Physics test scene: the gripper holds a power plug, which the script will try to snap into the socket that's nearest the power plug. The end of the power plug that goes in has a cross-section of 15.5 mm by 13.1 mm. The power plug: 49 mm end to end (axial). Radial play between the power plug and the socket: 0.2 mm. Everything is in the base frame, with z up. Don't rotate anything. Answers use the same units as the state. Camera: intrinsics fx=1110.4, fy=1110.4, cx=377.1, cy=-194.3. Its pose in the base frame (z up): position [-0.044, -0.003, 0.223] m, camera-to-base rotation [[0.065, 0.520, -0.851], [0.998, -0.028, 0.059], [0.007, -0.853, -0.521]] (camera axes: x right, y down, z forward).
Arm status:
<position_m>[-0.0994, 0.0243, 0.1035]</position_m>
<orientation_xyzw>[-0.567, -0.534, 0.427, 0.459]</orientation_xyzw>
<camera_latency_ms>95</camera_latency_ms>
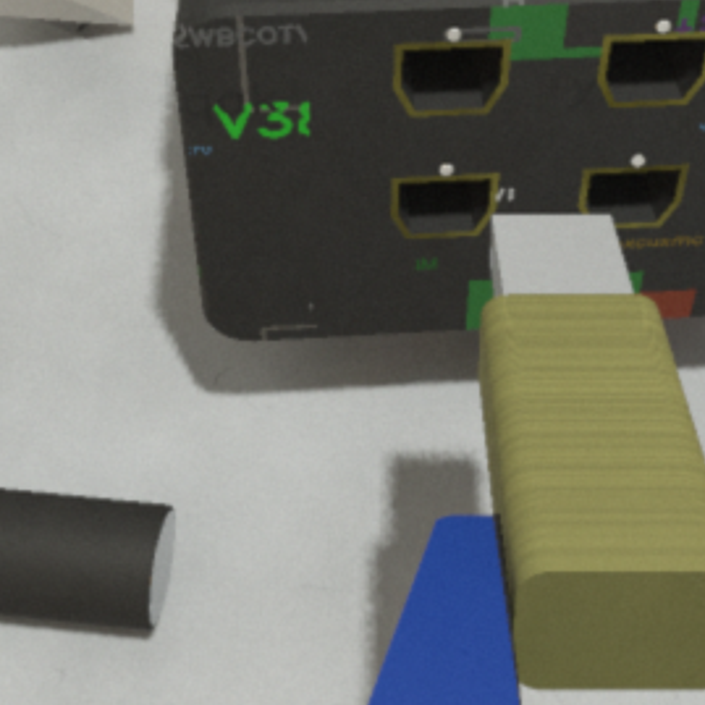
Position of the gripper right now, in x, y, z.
[-0.0994, 0.0243, 0.1035]
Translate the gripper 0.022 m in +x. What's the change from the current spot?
[0.0220, 0.0000, 0.0000]
